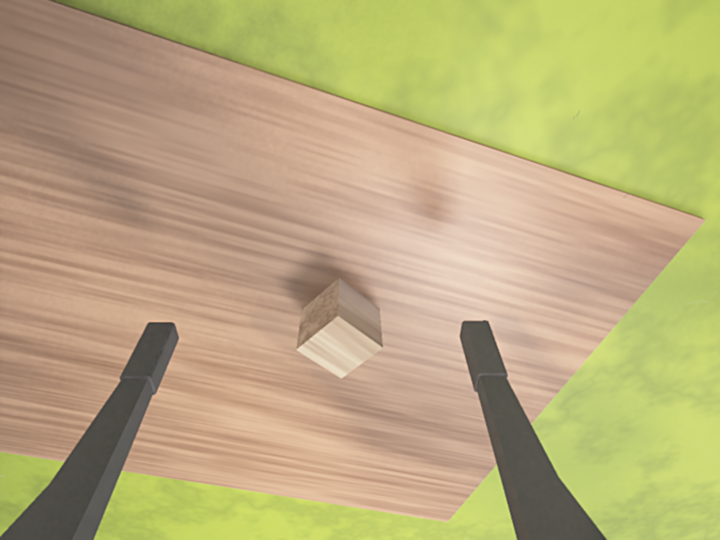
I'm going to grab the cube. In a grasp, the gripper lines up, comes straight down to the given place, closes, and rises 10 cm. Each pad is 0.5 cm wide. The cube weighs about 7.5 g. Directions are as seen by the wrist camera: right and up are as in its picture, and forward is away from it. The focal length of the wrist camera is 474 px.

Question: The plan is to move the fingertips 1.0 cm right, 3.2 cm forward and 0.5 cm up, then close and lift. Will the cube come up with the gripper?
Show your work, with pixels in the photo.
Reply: Open fingertips: [233, 307] and [467, 306]
Their height above the table: 0.8 cm
Way in: clear.
The fingers overlap it by 1.5 cm from their tips.
They meet a corner or a slope.
That's too steep for friction to hold.
Answer: No
